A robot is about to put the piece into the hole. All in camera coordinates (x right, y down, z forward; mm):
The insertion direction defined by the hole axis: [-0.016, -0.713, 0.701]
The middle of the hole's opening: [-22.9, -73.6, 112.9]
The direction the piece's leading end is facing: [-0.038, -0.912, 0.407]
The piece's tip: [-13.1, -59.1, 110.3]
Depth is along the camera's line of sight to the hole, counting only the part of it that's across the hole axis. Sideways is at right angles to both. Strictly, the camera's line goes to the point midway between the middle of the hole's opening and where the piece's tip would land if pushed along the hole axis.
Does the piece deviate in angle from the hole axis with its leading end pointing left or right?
Left

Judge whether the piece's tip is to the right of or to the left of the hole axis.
Right

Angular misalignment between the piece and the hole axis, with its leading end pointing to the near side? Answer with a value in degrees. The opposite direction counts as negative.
18
